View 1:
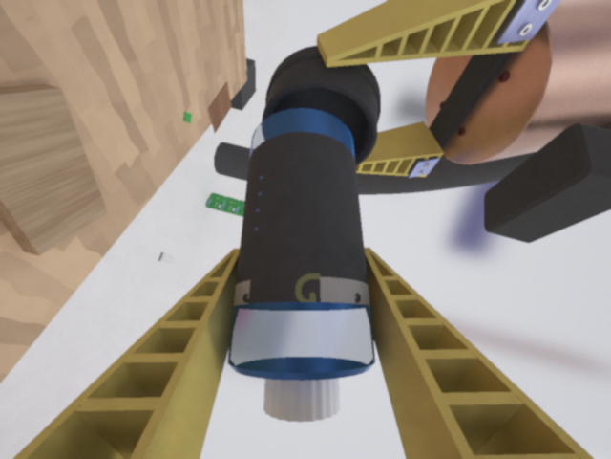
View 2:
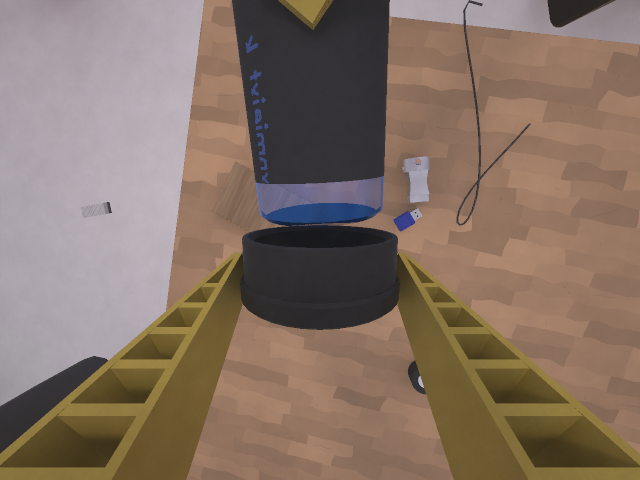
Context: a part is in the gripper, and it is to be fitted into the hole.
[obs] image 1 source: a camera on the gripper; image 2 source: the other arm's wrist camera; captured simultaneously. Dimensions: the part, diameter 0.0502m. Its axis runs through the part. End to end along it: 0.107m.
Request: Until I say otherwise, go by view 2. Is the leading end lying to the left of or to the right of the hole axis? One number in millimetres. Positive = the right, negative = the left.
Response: 1

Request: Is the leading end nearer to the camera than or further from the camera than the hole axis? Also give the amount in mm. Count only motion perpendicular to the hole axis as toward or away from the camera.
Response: 7 mm further

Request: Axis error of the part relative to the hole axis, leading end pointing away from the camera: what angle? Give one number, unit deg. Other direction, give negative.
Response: 8

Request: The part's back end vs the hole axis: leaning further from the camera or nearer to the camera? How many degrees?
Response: 8° nearer

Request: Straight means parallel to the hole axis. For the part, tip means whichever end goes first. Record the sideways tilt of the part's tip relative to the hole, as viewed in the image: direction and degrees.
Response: Right, 3°

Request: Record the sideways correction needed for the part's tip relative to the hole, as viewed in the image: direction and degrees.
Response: Left, 3°

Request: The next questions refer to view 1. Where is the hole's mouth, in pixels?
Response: (317, 138)

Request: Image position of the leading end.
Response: (302, 148)

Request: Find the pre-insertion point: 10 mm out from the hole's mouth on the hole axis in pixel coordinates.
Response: (315, 153)

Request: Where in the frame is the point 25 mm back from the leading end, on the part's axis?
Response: (302, 191)

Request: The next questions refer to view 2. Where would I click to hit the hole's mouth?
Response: (320, 233)

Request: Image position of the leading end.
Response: (321, 212)

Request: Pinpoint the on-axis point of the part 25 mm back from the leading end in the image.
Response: (318, 148)

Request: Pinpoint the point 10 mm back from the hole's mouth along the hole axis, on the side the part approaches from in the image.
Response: (320, 208)

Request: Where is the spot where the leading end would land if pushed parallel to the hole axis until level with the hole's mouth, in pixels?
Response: (321, 231)

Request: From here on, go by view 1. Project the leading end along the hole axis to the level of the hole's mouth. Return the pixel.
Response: (304, 136)
